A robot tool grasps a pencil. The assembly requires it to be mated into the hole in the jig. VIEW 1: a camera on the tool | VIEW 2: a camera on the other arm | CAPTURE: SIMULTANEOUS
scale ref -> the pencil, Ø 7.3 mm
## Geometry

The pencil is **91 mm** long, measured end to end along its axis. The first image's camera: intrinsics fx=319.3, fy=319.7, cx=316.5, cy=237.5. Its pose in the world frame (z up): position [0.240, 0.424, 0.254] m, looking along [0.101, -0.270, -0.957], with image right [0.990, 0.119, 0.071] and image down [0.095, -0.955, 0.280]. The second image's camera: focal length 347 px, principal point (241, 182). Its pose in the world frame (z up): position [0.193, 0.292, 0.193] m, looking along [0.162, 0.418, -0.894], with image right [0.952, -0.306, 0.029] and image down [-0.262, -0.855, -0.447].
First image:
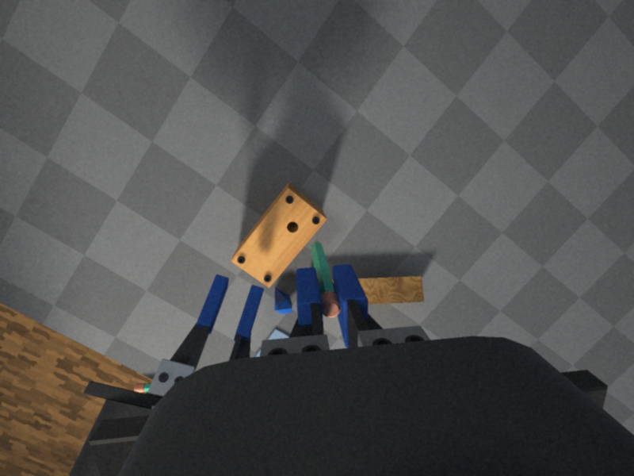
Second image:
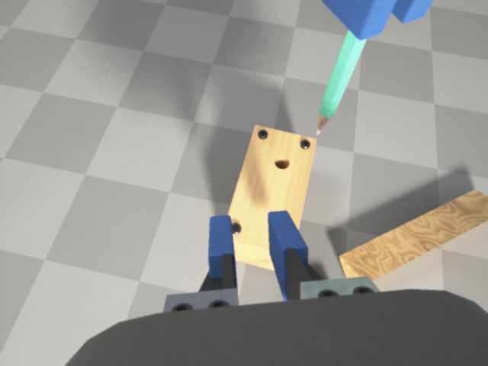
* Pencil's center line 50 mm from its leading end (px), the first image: (321, 268)
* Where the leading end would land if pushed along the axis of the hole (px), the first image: (312, 230)
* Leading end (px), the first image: (314, 239)
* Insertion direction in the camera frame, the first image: [-0.07, -0.28, 0.96]
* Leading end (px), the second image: (317, 133)
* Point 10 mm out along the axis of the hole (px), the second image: (284, 152)
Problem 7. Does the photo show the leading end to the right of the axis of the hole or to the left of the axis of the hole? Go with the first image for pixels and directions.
Right
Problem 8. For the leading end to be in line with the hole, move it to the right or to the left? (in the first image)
Left
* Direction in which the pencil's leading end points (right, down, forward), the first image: [-0.07, -0.28, 0.96]
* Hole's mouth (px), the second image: (282, 162)
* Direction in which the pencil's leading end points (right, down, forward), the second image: [-0.03, 0.45, 0.89]
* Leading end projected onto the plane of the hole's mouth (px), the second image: (308, 157)
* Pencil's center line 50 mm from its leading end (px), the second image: (350, 49)
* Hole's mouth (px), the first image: (292, 227)
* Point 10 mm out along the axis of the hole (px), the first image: (292, 230)
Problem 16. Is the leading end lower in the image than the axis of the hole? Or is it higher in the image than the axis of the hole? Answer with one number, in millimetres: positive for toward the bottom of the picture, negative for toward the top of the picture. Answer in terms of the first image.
+2.6
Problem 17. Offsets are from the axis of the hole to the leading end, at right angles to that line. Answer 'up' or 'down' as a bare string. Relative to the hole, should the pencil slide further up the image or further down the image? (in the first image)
up
